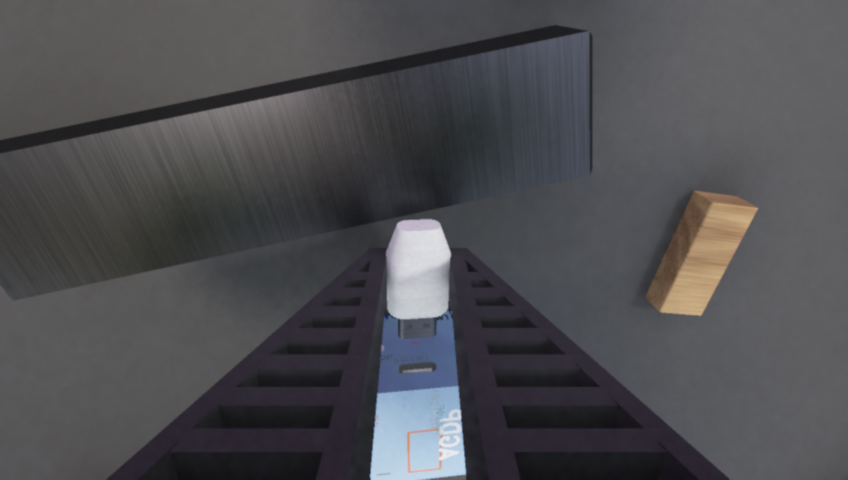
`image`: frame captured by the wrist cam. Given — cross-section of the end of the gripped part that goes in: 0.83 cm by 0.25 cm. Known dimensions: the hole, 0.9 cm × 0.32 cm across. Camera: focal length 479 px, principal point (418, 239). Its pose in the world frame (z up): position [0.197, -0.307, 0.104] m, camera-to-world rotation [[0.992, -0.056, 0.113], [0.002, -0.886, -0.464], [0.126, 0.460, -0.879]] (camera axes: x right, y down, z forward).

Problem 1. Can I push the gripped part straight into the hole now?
Yes. It's lined up and straight, so push it straight in.
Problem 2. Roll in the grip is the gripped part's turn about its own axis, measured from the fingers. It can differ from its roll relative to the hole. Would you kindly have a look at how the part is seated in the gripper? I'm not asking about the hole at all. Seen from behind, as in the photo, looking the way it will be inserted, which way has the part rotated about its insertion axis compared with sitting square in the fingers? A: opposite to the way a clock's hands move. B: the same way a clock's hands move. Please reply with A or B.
A
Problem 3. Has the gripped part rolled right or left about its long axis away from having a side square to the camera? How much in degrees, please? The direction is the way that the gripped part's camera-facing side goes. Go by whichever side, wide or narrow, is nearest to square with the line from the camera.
Right, 7.7°
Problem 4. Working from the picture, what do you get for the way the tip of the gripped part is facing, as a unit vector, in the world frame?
[-0.01, -1.00, 0.00]
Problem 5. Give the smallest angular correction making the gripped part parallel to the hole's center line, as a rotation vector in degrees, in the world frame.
[0, 0, 1]
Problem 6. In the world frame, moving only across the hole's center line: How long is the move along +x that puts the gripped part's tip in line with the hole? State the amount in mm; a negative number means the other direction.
0
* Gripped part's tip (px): (417, 335)
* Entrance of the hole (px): (417, 367)
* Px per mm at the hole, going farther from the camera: 3.1
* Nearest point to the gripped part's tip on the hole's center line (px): (417, 334)
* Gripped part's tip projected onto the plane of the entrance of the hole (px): (417, 367)
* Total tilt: 0.5°
